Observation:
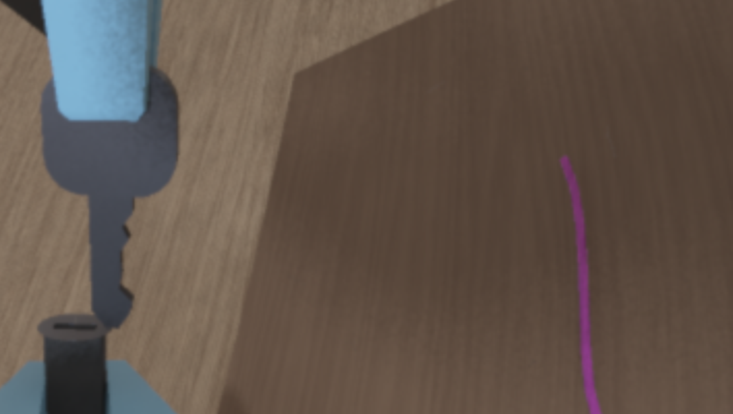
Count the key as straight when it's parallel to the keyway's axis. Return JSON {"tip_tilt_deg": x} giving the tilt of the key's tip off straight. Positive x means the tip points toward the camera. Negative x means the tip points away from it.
{"tip_tilt_deg": -7}

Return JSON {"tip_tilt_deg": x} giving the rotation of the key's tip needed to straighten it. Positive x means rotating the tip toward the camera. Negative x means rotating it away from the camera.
{"tip_tilt_deg": 7}

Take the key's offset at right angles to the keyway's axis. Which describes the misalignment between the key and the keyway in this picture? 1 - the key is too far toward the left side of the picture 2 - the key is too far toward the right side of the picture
2

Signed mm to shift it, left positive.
7 mm
